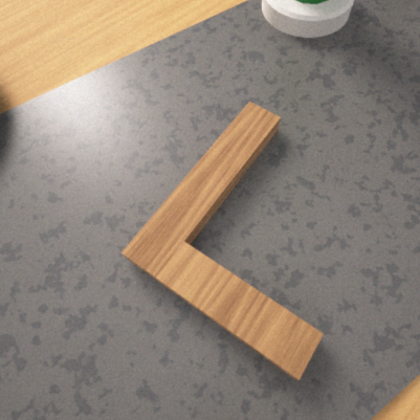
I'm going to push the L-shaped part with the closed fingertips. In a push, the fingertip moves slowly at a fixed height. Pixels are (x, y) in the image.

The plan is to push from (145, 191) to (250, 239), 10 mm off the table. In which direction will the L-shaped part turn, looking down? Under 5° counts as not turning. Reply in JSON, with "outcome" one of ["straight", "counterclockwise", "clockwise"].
{"outcome": "straight"}

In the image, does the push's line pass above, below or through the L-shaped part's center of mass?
Through it

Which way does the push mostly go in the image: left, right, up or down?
right
